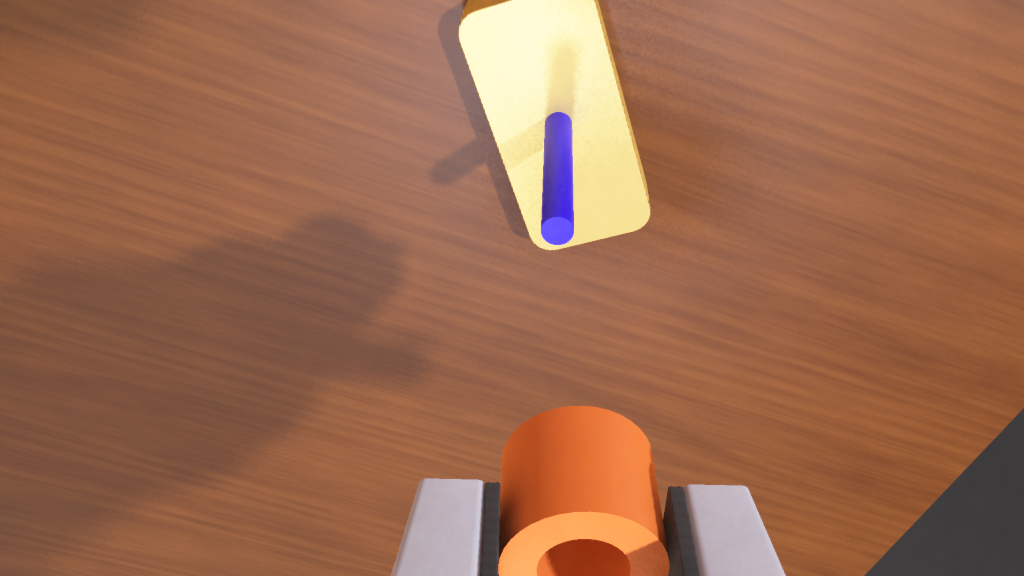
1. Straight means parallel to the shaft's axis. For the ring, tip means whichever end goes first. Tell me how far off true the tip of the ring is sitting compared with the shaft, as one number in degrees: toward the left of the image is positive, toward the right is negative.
2°
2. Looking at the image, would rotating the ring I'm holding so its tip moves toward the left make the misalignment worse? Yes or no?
Yes
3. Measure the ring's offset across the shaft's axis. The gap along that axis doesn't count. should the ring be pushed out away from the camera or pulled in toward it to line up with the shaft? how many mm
pulled in toward the camera, 0.8 mm
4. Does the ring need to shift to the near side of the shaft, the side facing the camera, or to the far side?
near
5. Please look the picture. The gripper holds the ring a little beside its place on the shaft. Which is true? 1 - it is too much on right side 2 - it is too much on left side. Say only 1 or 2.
1
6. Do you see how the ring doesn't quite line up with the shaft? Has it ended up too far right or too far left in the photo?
It's ended up too far right.
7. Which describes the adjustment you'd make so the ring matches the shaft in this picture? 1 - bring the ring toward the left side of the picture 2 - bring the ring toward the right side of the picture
1
